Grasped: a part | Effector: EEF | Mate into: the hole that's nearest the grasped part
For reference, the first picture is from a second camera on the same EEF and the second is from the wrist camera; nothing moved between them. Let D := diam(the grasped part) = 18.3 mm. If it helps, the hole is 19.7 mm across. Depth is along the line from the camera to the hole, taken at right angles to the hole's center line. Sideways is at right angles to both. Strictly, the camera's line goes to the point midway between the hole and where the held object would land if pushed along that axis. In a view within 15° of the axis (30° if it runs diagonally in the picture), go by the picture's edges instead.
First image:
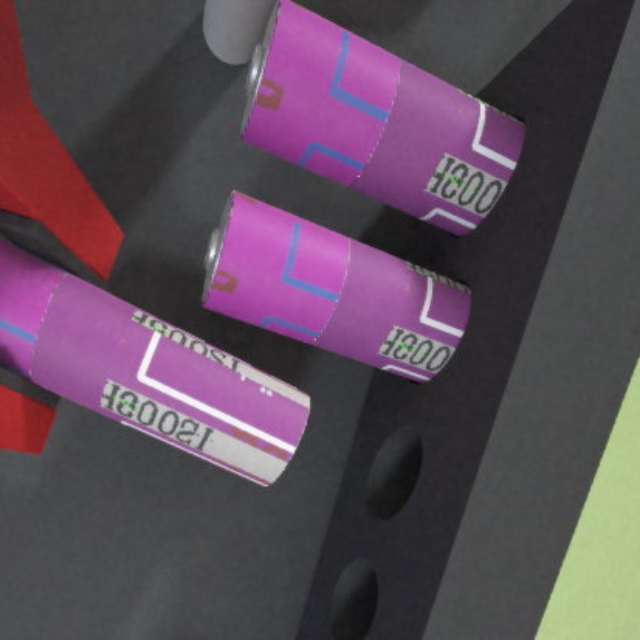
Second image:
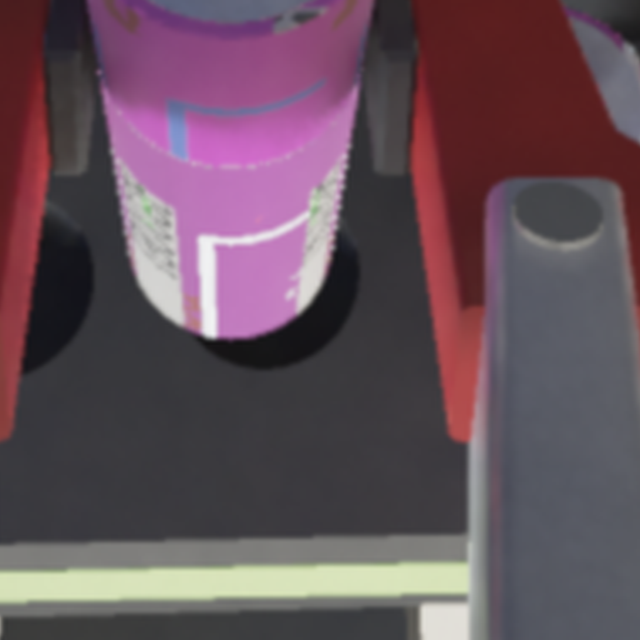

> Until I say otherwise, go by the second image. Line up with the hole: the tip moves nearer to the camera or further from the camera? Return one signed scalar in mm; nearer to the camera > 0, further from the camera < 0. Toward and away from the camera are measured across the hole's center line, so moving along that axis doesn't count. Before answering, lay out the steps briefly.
The second image: tip at (230, 236), hole at (265, 273)
The first image: tip at (285, 441), hole at (392, 474)
Let g be the gap along the axis, d the offset away from the second image's camera, and s the offset to the right in the second image
s ≈ -1.4 mm
In the second image it looks 4.3 mm out along the axis: 0.29 g + 0.96 d + 0.01 s = 4.3
In the first image it looks 20.1 mm out along the axis: 0.88 g + 0.41 d + 0.25 s = 20.1
Solving: g = 24.6 mm, d = -2.9 mm
So: -2.9

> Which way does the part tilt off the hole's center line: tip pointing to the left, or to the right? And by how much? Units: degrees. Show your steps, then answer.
Tip at (230, 236)
30 mm back along its center line: (230, 114)
If it were straight, that would be at (168, 124)
The difference has a component of 59.0 px to the right
At about 13.28 px/mm, that's 59.0 / 13.28 = 4.4 mm
Its tail end leans asin(4.4 / 30) = 8° that way, so its tip points to the left
So: 8° left
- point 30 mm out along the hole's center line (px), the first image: (254, 434)
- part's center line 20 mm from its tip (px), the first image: (186, 394)
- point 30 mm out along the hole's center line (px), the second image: (219, 184)
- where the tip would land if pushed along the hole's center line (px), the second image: (267, 304)
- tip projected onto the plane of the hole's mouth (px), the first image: (400, 474)
